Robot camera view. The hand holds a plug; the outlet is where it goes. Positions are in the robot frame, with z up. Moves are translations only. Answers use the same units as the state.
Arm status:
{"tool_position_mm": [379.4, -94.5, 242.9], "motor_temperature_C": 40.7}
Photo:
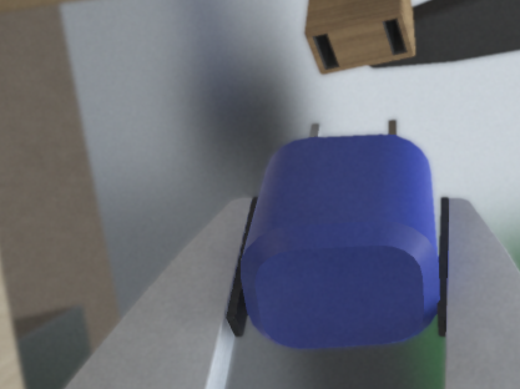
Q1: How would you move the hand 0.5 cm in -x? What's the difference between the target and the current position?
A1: [-5.0, 0.0, 0.0]
